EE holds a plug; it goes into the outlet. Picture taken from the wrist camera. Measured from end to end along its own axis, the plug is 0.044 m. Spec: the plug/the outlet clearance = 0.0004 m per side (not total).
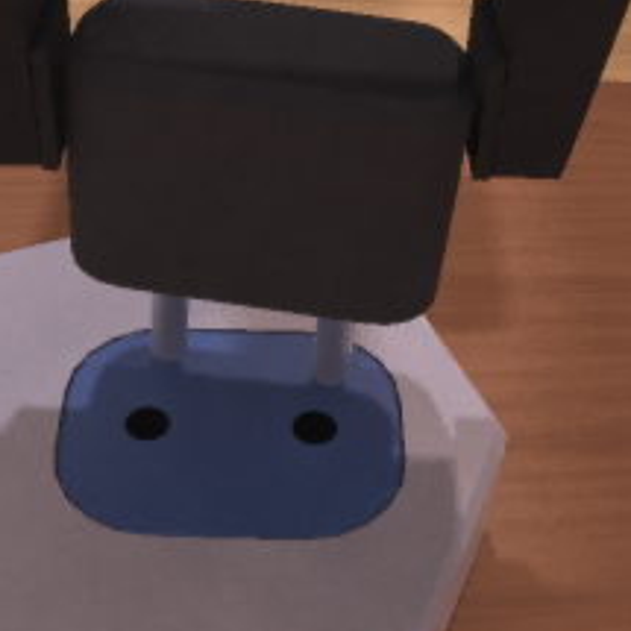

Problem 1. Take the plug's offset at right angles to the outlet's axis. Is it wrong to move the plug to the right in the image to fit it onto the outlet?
Yes
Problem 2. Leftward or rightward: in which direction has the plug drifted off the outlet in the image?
Rightward
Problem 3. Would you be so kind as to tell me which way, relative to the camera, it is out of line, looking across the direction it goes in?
Away from the camera
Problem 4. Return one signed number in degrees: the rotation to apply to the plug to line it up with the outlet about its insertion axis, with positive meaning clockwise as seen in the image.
-8
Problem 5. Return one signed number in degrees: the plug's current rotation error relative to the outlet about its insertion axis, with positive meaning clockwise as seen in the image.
8
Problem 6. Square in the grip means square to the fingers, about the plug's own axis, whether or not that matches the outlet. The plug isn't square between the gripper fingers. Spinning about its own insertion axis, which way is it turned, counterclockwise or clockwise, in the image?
clockwise
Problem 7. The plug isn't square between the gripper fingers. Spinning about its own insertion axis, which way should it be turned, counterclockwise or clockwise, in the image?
counterclockwise
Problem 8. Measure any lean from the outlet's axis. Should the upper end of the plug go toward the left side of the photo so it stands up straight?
Yes
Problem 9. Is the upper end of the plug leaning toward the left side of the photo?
No
